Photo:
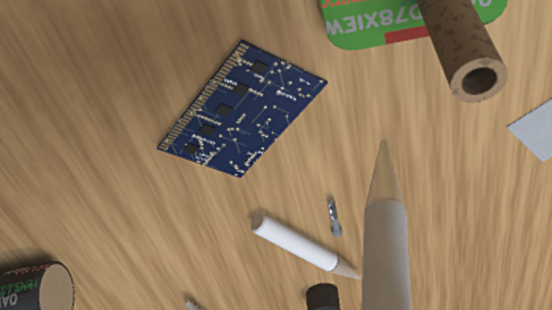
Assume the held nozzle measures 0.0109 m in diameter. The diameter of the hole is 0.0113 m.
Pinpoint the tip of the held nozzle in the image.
[384, 142]
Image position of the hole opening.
[479, 81]
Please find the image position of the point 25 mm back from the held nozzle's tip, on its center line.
[385, 205]
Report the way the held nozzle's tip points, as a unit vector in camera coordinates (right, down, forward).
[0.00, -0.54, 0.84]
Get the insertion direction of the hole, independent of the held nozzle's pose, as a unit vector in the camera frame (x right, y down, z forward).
[-0.17, -0.62, 0.77]
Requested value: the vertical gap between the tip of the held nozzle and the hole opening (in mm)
8.1 mm
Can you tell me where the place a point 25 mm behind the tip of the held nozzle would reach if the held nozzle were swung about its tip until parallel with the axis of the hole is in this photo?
[400, 210]
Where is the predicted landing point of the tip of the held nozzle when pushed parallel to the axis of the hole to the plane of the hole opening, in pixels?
[379, 122]
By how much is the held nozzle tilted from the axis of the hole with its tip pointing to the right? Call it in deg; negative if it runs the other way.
7
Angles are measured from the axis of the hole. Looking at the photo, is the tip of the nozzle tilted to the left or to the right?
To the right.
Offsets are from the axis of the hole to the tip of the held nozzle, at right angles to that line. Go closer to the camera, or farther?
Closer.
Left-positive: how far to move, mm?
-33.1 mm
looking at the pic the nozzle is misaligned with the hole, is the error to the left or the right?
to the left
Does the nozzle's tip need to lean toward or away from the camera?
It needs to lean toward the camera.
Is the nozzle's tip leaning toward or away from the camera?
It's leaning away from the camera.
